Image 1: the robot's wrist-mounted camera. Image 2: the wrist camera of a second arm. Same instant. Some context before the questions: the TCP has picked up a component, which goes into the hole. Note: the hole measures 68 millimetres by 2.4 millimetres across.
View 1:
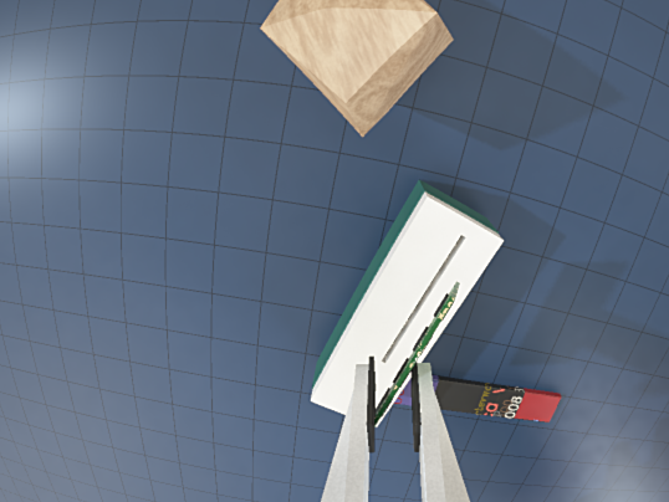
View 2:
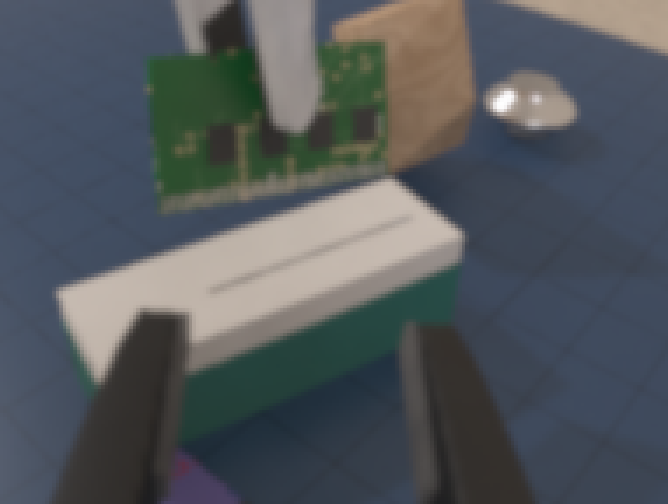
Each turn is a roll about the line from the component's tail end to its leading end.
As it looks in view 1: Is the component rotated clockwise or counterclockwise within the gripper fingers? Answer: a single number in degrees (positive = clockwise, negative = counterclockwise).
30
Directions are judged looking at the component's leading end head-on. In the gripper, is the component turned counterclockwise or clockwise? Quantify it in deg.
30° counterclockwise
